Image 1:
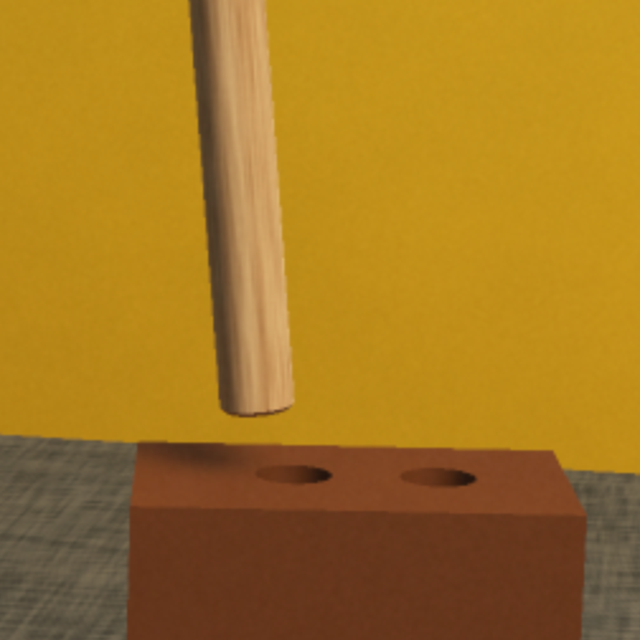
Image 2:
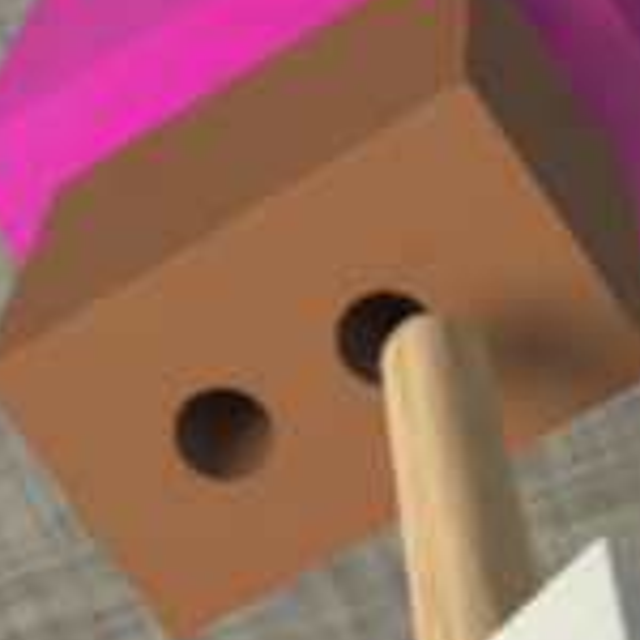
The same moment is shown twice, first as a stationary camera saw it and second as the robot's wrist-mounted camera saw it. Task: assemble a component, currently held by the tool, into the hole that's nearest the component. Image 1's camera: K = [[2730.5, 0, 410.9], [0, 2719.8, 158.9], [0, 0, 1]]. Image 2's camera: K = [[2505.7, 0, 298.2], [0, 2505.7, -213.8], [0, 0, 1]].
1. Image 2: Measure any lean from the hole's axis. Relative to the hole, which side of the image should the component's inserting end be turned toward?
Right

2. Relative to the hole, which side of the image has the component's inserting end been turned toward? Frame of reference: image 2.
Left

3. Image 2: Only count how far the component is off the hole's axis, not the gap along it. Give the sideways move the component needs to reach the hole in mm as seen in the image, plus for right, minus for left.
-2.7 mm

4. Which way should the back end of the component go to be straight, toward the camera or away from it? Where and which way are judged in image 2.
Away from the camera, by 4°.

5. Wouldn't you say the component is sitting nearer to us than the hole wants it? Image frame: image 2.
Yes
